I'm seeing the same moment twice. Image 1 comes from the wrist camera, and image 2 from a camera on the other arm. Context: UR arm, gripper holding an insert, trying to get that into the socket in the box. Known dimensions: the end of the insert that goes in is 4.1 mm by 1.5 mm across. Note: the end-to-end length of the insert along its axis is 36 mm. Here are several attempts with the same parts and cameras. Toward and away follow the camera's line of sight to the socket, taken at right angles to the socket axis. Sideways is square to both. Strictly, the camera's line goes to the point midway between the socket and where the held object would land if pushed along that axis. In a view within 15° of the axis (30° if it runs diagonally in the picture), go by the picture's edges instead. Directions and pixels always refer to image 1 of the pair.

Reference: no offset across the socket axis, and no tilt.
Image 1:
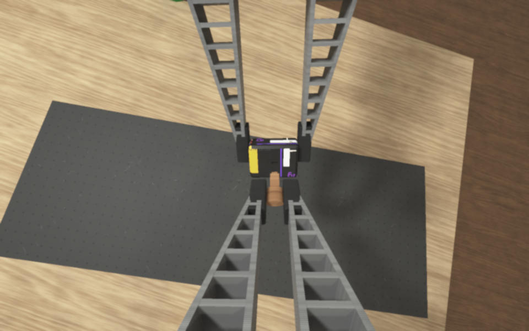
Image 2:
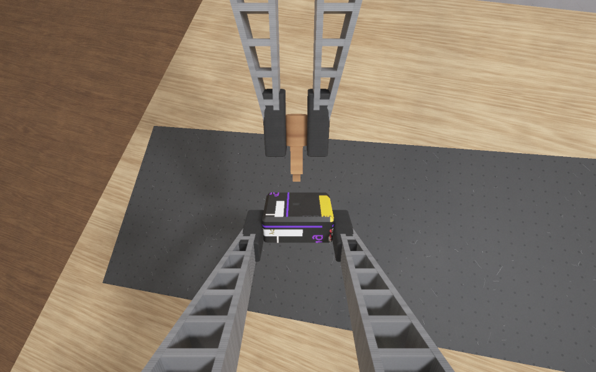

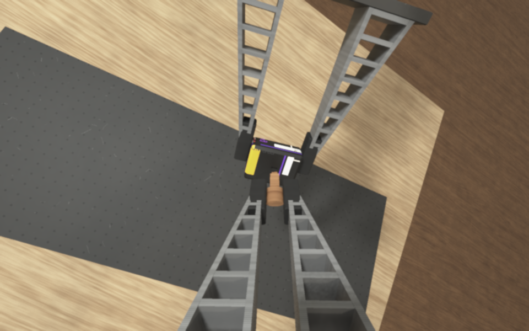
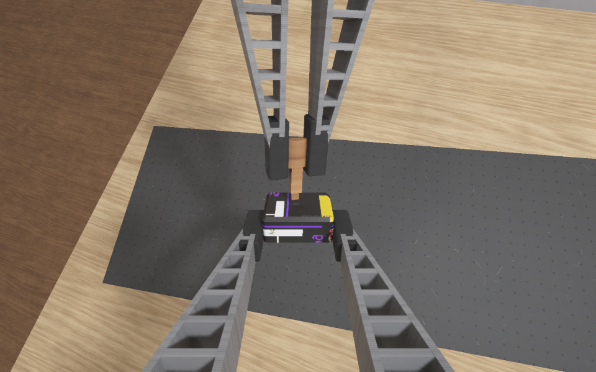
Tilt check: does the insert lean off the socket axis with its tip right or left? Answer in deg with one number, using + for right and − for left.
+1.9
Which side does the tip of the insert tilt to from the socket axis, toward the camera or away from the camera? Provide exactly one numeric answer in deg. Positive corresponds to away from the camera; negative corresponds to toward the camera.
+0.6
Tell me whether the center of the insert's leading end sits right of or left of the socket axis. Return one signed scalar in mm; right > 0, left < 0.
+0.3
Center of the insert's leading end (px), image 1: (274, 172)
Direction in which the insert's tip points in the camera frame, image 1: [0.03, -0.49, 0.87]

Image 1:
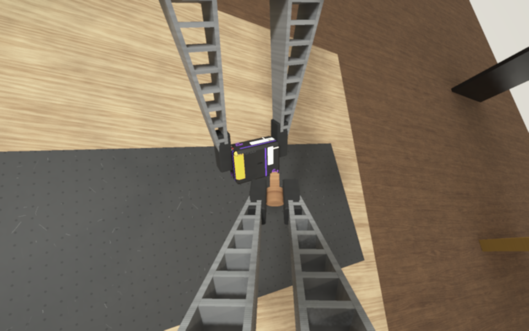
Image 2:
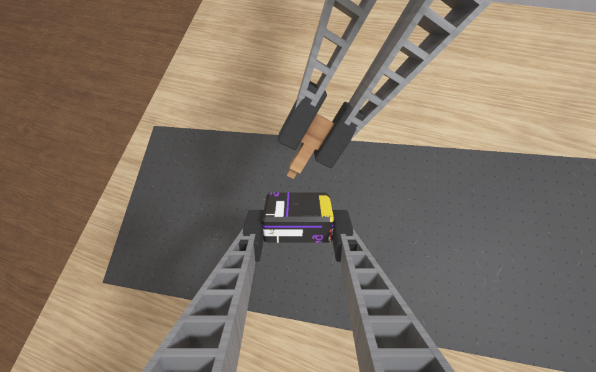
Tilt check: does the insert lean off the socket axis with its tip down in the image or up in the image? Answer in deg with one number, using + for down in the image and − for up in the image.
-22.1
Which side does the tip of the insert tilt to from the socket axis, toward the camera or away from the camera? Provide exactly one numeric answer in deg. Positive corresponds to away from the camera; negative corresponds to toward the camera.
+18.3
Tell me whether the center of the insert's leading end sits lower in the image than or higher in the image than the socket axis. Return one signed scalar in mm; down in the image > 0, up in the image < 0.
-2.8
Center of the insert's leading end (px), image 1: (274, 172)
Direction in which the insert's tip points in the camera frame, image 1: [0.03, -0.49, 0.87]

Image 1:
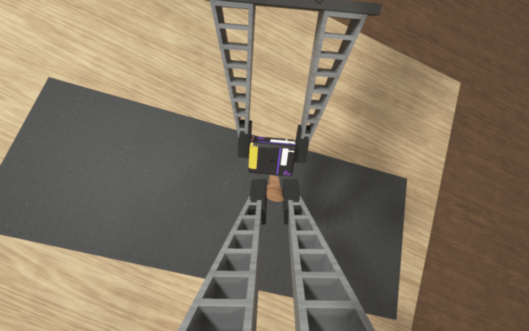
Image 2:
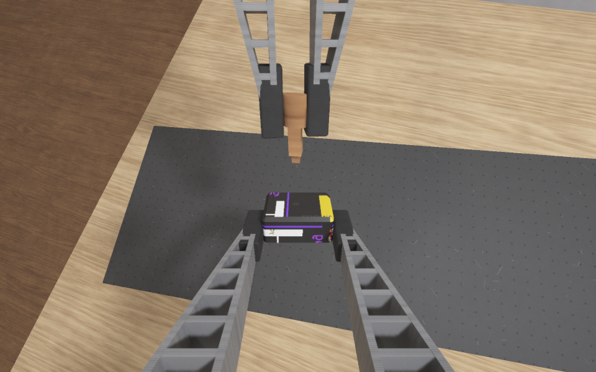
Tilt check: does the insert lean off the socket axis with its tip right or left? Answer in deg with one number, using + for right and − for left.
-1.9
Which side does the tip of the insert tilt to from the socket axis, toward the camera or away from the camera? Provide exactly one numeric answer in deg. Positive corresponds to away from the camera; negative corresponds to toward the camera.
+11.1
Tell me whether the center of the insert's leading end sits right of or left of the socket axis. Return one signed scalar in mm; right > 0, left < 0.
+0.5
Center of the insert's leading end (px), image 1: (273, 176)
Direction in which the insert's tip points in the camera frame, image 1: [0.00, -0.31, 0.95]
